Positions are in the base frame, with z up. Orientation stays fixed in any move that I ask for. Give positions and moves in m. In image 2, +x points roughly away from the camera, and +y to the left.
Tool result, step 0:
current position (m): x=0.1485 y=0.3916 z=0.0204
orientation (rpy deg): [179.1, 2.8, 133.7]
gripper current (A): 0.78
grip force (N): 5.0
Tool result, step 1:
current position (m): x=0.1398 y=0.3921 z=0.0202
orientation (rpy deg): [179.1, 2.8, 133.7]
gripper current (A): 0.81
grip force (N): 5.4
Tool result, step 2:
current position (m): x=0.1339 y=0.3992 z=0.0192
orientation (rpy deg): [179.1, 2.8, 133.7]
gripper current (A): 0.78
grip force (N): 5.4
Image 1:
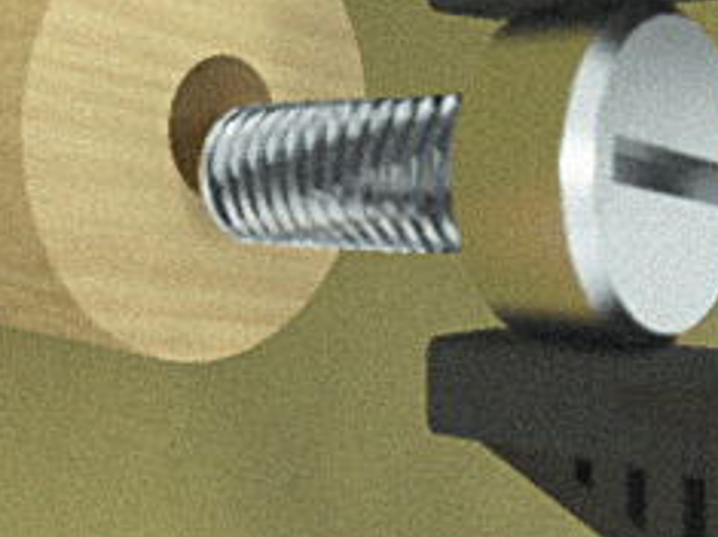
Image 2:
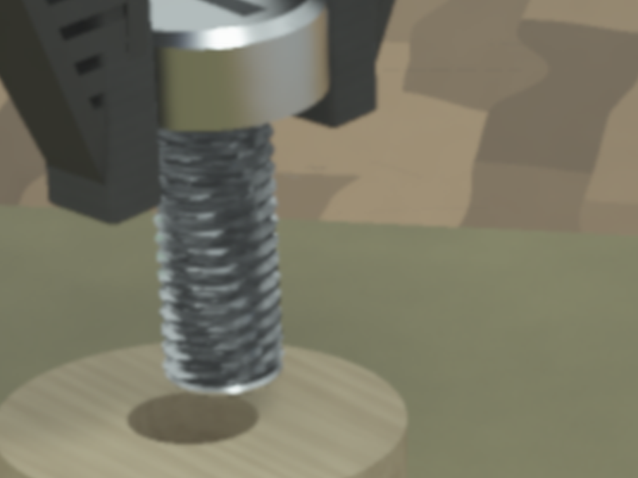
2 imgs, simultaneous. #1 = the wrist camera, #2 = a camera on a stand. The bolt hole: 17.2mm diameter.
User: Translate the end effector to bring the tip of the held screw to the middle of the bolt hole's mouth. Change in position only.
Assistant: x=-0.0028 y=0.0043 z=-0.0050

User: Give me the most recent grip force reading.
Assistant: 5.4 N

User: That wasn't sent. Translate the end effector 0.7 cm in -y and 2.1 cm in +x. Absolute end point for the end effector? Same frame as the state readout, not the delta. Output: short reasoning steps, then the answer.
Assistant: Now at x=0.1339 y=0.3992 z=0.0192
Move by x=0.0210 y=-0.0070 z=0.0000
x: 0.1339 + 0.0210 = 0.1549
y: 0.3992 - 0.0070 = 0.3922
z: 0.0192 + 0.0000 = 0.0192
Answer: x=0.1549 y=0.3922 z=0.0192
